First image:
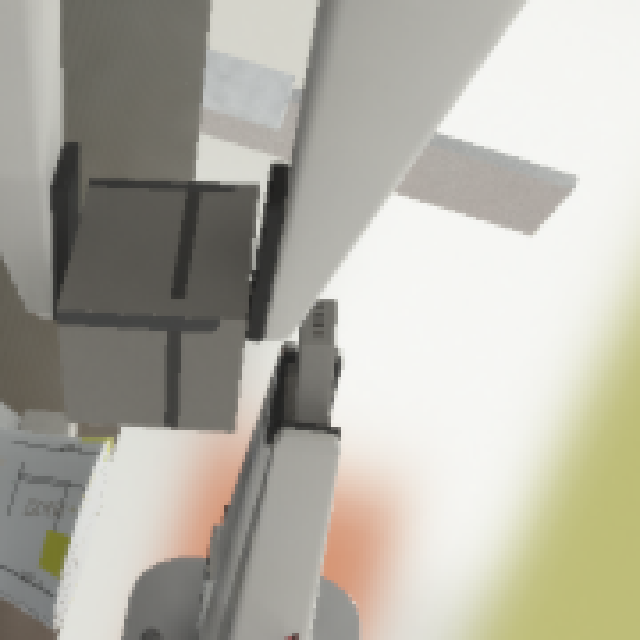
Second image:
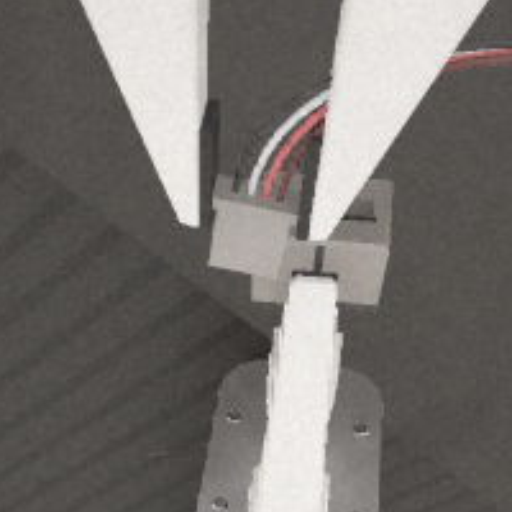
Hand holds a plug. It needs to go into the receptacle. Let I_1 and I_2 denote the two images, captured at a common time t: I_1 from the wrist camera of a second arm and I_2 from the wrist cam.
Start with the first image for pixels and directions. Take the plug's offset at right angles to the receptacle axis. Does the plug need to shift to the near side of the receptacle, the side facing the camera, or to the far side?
near

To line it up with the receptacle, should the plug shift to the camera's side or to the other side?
the camera's side

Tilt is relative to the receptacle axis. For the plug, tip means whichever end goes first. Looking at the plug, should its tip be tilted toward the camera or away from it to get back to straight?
toward

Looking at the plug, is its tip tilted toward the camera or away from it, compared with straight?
away

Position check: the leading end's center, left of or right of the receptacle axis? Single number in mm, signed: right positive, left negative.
21.1

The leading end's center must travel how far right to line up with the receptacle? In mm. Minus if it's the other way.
-21.1

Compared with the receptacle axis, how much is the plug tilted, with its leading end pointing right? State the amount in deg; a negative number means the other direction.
-4.6

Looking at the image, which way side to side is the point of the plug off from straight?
Left
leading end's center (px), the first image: (318, 319)
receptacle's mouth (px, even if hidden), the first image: (154, 378)
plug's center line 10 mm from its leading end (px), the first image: (313, 388)
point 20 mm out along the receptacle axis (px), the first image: (152, 494)
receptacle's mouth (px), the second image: (340, 206)
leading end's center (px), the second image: (244, 263)
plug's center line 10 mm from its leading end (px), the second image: (252, 220)
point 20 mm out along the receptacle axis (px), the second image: (355, 102)
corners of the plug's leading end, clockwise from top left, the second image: (212, 246), (279, 260), (276, 280), (208, 266)
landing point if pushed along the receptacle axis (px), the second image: (244, 272)
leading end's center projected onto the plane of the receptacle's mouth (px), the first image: (321, 306)
